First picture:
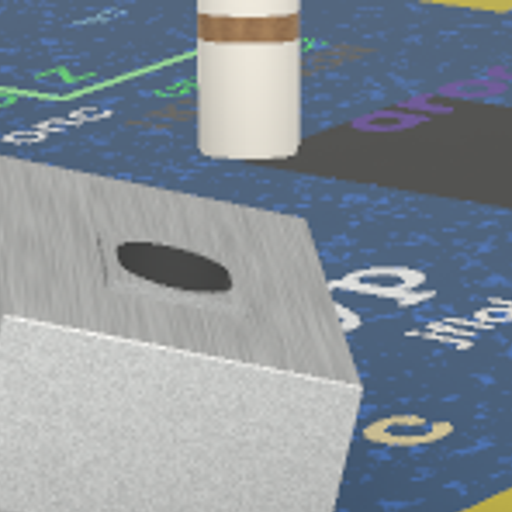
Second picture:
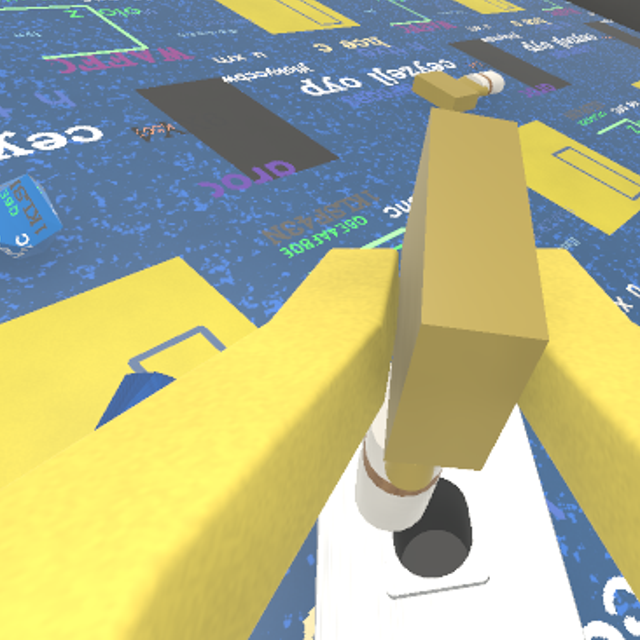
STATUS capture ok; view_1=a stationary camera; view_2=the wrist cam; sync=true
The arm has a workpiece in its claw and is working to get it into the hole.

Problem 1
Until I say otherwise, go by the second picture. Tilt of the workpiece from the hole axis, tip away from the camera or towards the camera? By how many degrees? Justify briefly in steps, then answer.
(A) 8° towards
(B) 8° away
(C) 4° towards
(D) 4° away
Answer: Tip at (392, 481)
50 mm back along its center line: (443, 316)
If it were straight, that would be at (360, 284)
The difference has a component of 34.9 px towards the camera
At about 5.08 px/mm, that's 34.9 / 5.08 = 6.9 mm
Its back end leans asin(6.9 / 50) = 8° that way, so its tip points away from the camera
=> B
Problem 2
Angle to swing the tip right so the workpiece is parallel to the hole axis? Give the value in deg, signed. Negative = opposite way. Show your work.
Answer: Tip at (392, 481)
50 mm back along its center line: (443, 316)
If it were straight, that would be at (360, 284)
The difference has a component of 77.8 px right
At about 7.38 px/mm, that's 77.8 / 7.38 = 10.5 mm
Its back end leans asin(10.5 / 50) = 12° that way, so its tip points left
=> 12
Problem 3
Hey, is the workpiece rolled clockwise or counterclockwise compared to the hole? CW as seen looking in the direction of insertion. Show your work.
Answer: Across its tip, its midline runs from (357, 477) to (426, 484)
Matched to the hole, that would run from (357, 482) to (425, 479)
So it's rolled about 8° clockwise
=> Clockwise
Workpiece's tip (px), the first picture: (249, 150)
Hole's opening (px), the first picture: (174, 267)
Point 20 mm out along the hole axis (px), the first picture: (205, 129)
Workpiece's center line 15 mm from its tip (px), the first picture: (248, 40)
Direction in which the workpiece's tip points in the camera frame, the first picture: [-0.01, 0.96, 0.29]
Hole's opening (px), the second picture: (431, 523)
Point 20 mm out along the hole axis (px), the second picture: (426, 470)
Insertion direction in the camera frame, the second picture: [0.04, 0.80, 0.59]
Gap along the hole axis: 18.3 mm
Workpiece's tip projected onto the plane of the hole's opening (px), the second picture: (400, 529)
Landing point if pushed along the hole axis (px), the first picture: (220, 276)
